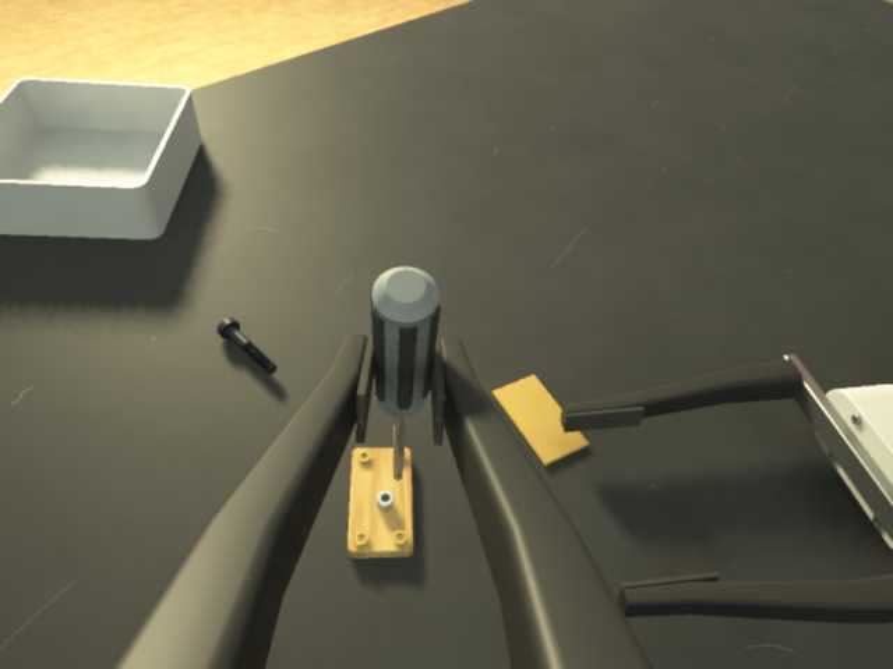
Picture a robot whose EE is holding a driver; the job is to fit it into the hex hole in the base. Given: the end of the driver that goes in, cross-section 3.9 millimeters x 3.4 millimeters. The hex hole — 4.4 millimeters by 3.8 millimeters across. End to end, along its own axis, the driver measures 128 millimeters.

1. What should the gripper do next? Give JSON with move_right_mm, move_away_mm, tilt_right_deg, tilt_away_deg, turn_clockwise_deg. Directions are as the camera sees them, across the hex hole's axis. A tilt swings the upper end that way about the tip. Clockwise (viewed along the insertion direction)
{"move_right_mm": -4.8, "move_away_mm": 6.3, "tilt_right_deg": 0, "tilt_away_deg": 12, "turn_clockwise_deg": -3}
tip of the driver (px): (397, 476)
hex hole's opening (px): (385, 497)
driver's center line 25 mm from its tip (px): (398, 454)
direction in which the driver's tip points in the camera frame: [-0.08, 0.50, 0.86]
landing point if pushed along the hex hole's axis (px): (396, 511)
